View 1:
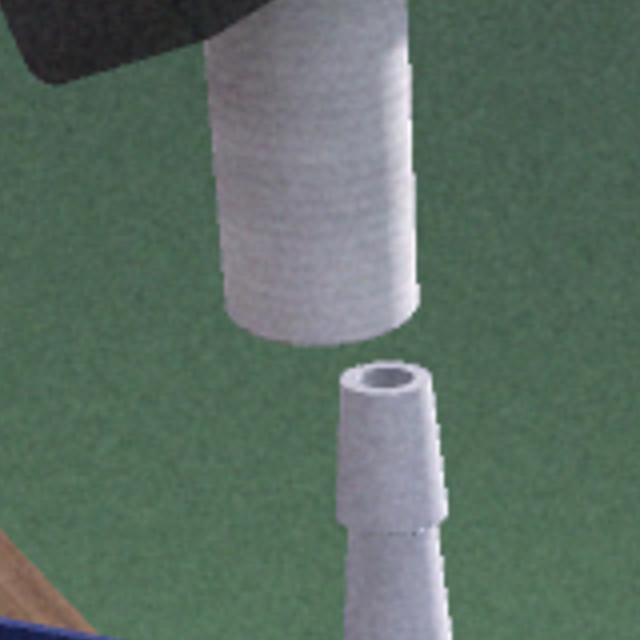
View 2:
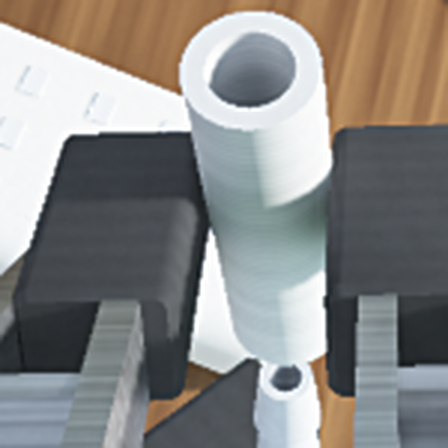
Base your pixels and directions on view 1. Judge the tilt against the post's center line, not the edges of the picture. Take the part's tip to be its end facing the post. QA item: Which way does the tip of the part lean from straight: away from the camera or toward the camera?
The tip leans 5° away from the camera.
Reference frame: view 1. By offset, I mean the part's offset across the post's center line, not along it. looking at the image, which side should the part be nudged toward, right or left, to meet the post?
right
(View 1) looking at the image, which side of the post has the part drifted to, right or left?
left
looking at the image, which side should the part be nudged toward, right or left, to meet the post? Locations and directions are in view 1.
right
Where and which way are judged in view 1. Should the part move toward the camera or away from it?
toward
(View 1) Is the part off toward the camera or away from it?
away
